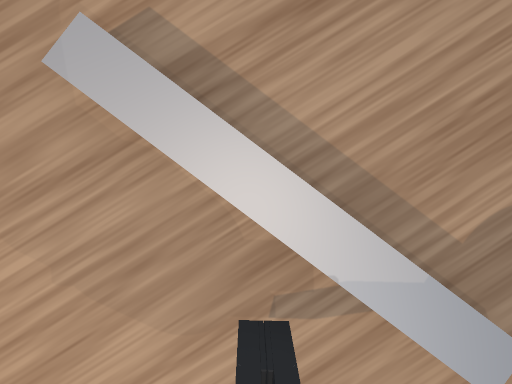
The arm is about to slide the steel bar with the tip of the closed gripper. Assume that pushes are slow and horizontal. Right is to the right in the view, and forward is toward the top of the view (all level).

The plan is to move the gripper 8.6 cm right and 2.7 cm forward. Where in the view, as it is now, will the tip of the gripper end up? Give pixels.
[437, 272]

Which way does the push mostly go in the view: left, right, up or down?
right

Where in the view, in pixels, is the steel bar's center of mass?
[285, 206]

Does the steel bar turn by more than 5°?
Yes.

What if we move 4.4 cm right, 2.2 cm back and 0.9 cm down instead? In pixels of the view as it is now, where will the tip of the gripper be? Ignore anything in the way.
[348, 365]
